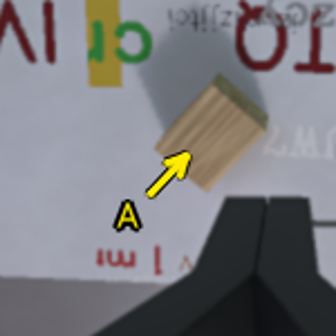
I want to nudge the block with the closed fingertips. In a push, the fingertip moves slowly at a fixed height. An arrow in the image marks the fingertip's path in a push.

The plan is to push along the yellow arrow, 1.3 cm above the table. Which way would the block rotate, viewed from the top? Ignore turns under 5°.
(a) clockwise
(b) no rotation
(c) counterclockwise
b
